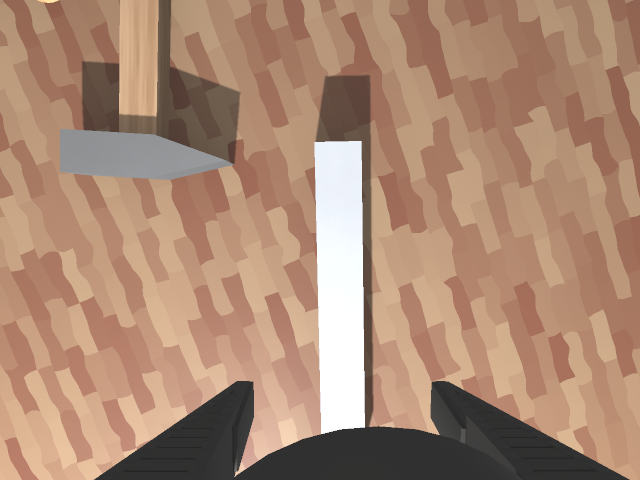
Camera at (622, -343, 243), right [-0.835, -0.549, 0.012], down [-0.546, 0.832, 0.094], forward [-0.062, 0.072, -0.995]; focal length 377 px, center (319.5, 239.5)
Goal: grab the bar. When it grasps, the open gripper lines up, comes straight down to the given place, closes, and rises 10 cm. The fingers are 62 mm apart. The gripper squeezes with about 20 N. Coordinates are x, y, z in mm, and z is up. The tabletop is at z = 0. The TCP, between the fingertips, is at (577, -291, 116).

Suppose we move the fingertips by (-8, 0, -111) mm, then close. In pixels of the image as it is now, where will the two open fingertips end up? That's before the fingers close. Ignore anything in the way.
(292, 316) and (388, 316)

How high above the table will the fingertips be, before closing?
5 mm

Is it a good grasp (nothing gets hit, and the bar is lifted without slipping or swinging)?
Yes
